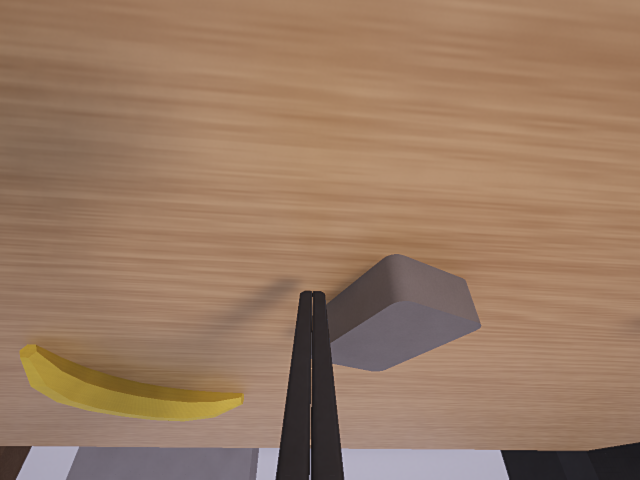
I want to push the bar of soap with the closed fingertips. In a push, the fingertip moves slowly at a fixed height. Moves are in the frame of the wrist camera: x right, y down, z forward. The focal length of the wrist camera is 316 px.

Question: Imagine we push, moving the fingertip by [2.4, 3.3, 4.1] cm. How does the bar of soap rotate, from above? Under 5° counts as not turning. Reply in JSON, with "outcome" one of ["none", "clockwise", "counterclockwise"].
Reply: {"outcome": "counterclockwise"}
